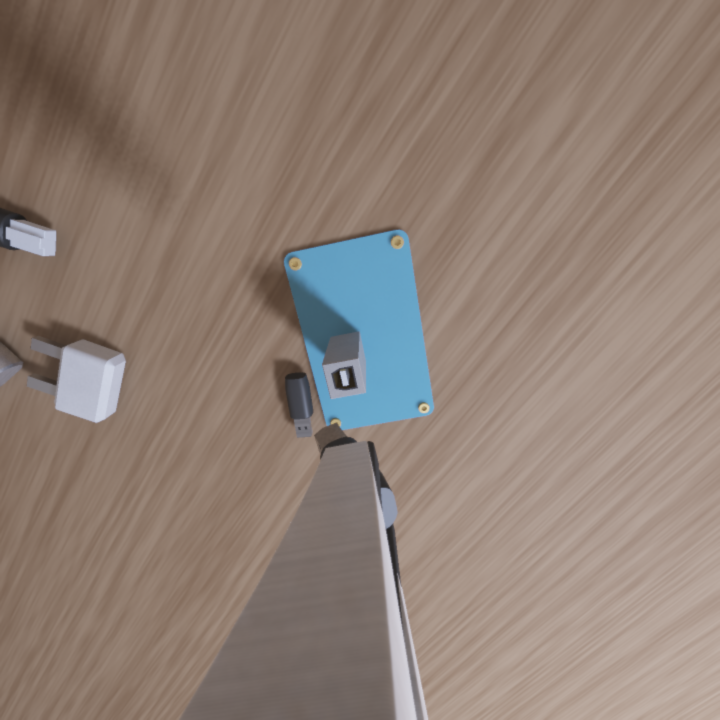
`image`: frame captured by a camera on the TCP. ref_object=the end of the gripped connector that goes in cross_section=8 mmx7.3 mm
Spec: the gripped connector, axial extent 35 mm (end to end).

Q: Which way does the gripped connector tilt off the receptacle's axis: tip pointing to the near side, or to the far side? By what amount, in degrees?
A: Far side, 7.3°
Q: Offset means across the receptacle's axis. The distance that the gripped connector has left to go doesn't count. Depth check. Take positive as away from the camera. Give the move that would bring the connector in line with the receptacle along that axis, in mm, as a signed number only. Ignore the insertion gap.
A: -0.7
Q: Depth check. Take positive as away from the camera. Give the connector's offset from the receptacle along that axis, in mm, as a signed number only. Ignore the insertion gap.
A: +0.7
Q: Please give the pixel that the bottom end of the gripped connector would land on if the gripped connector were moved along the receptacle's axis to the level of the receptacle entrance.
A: (338, 379)
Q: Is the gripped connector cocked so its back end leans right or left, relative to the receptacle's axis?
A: Right
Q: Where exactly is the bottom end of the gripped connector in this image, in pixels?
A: (327, 438)
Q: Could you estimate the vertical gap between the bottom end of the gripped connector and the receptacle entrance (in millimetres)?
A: 44.7 mm
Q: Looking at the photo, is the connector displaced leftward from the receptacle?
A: Yes
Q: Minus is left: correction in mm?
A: 2.4 mm
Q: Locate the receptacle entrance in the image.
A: (344, 379)
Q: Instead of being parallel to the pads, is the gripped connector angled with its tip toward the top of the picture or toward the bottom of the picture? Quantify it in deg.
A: Up, 0.6°
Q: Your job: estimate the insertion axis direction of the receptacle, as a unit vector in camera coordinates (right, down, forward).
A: [0.01, -0.33, 0.94]
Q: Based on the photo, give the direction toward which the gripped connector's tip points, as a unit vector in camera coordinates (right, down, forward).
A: [-0.37, -0.25, 0.90]
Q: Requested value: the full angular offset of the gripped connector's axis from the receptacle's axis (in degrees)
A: 22.5°
